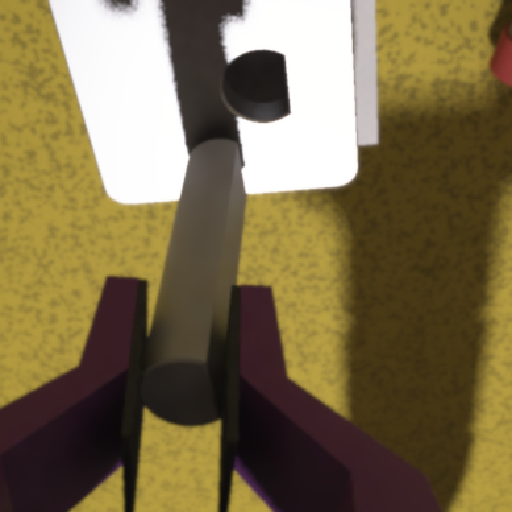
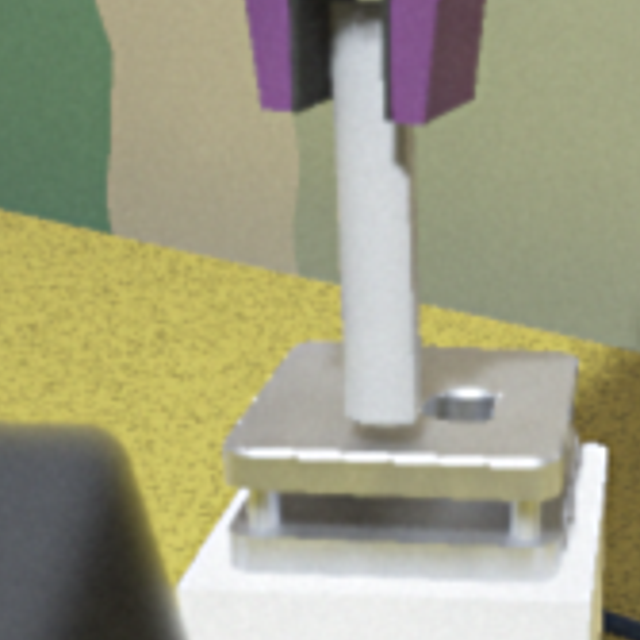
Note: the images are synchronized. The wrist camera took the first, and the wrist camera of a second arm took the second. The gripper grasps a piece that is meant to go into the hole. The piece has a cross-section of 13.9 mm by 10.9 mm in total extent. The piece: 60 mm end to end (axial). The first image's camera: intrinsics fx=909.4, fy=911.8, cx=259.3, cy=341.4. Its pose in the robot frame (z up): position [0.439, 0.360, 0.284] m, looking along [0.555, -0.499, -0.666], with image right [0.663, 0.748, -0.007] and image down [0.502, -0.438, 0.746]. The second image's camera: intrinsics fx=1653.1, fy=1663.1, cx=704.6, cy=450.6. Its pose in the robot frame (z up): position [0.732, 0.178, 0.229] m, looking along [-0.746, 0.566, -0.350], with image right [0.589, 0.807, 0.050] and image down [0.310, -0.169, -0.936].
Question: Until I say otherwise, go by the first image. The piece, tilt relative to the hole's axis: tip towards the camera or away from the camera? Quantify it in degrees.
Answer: away, 6 degrees

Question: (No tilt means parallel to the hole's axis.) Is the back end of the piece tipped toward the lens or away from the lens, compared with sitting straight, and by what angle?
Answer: Toward the lens, 6°

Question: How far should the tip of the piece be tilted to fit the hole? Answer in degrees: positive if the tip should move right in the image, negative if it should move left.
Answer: -3°

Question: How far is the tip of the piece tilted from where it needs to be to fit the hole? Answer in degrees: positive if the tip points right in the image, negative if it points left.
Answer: +3°

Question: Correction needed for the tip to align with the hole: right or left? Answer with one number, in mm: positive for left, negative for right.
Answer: -7.0

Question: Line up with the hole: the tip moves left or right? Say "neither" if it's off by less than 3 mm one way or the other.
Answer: right

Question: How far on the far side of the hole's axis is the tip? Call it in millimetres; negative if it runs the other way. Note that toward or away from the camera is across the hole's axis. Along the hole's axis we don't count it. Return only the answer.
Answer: 16.3

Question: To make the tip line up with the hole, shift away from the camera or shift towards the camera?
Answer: towards

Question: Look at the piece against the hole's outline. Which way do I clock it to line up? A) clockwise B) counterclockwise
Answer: A

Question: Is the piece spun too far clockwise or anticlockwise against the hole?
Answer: anticlockwise
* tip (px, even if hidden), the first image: (222, 170)
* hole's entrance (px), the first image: (262, 87)
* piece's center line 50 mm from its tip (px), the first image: (194, 345)
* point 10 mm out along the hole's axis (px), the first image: (262, 120)
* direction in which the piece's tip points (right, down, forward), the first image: [0.05, -0.67, 0.74]
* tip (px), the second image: (392, 415)
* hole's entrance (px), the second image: (466, 406)
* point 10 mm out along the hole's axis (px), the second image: (466, 346)
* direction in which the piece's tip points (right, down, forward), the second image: [-0.01, 0.97, 0.24]
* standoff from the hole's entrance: 3.2 mm
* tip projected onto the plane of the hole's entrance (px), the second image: (392, 435)
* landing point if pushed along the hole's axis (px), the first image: (222, 159)
